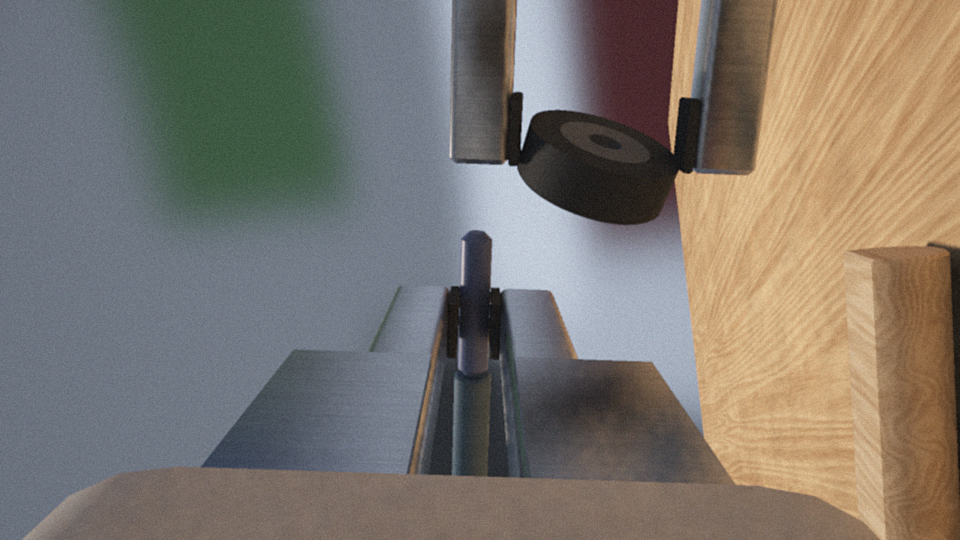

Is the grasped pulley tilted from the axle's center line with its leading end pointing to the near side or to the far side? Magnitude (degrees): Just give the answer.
Far side, 15°

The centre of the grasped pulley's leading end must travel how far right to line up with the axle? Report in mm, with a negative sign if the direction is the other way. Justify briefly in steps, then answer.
Leading end at (588, 188), axle at (476, 231)
Gap along the axis ≈ 12.1 mm
Pushed straight on, it lands at (584, 237)
Its miss has a component of 107.6 px right
Scale that way ≈ 4.1 px/mm
Offset = 107.6 / 4.1 = 26.2 mm
=> -26.2

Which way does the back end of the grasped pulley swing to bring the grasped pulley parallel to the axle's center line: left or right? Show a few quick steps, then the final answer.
Leading end at (588, 188)
10 mm back along its center line: (602, 149)
If it were straight, that would be at (591, 145)
The difference has a component of 10.4 px right
At about 4.34 px/mm, that's 10.4 / 4.34 = 2.4 mm
Its back end leans asin(2.4 / 10) = 14° that way, so its leading end points left
=> Left
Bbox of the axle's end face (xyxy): [468, 230, 485, 233]
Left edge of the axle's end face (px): (468, 231)
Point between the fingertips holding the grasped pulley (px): (597, 166)
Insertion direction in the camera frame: [-0.03, 0.96, 0.27]
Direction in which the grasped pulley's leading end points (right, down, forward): [-0.25, 0.82, 0.52]
